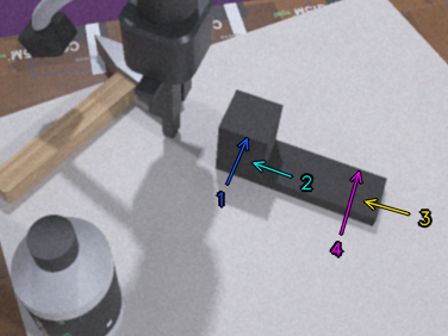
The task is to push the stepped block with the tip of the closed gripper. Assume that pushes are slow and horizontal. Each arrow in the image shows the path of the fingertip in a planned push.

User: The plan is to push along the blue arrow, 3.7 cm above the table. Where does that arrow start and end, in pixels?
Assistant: From [227, 184] to [246, 139]

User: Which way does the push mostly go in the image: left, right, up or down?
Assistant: up

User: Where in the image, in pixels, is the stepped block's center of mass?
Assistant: [273, 152]

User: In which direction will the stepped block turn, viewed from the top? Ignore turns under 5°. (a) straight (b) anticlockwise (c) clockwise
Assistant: c
